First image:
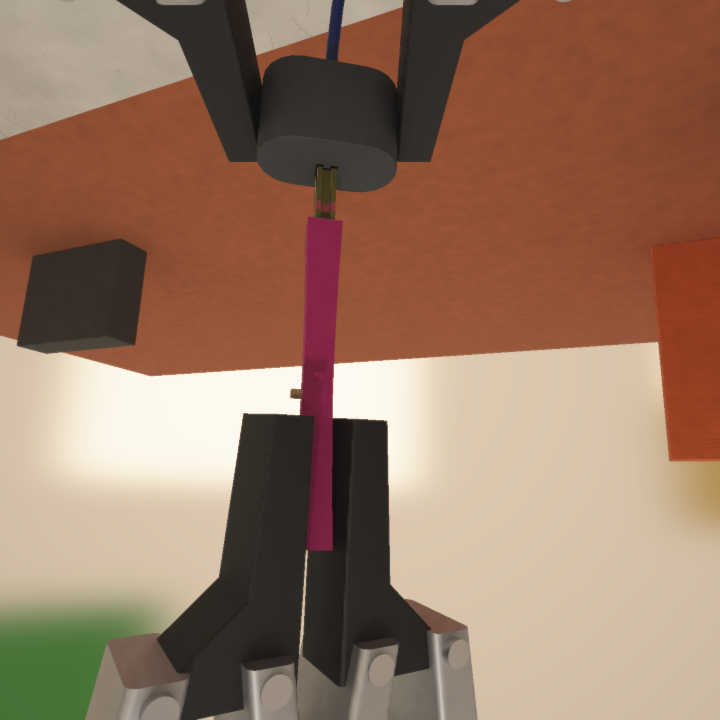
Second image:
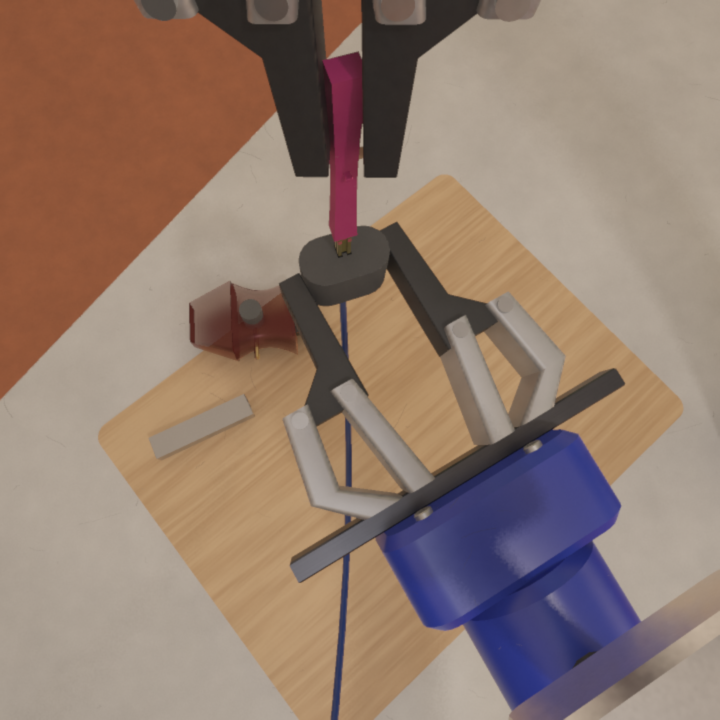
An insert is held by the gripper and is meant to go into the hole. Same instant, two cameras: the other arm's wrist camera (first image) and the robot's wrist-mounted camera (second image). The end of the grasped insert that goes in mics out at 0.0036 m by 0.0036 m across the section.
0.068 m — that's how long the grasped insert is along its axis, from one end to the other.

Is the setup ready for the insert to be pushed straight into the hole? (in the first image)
Yes. It's lined up and straight, so slide it straight in.

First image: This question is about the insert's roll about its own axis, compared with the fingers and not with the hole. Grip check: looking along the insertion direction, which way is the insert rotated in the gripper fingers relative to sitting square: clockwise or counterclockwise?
Counterclockwise

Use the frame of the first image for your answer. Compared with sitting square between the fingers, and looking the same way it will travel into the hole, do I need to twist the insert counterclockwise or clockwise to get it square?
clockwise
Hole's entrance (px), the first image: (325, 171)
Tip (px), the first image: (326, 172)
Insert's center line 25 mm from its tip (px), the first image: (320, 295)
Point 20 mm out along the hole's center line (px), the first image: (321, 268)
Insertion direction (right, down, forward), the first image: [0.02, -0.96, 0.27]
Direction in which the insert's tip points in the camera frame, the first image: [0.02, -0.96, 0.27]
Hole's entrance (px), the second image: (342, 249)
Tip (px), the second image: (342, 249)
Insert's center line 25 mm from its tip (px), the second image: (343, 202)
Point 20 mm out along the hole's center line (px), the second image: (343, 214)
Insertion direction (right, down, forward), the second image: [-0.04, 0.25, 0.97]
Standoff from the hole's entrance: 0.2 mm
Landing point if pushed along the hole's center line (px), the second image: (342, 249)
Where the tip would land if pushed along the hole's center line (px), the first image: (326, 172)
